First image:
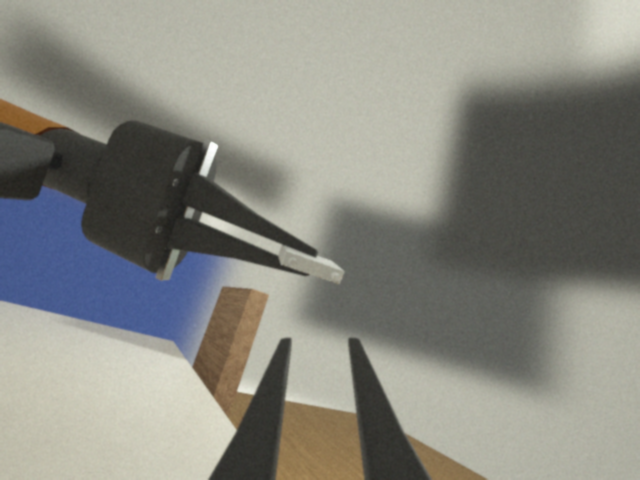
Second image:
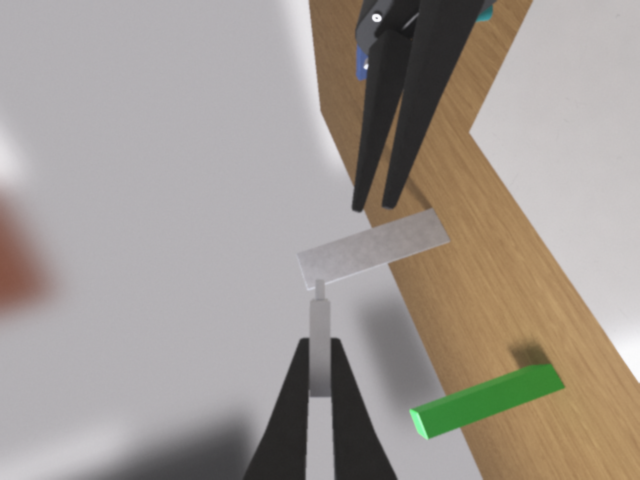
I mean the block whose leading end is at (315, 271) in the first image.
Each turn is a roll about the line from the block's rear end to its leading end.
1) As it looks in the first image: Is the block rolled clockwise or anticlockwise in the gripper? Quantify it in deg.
0.1° anticlockwise

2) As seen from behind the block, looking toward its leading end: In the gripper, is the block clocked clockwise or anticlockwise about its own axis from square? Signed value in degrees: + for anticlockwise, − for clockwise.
-0.1

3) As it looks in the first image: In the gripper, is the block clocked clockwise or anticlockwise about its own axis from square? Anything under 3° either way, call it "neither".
neither
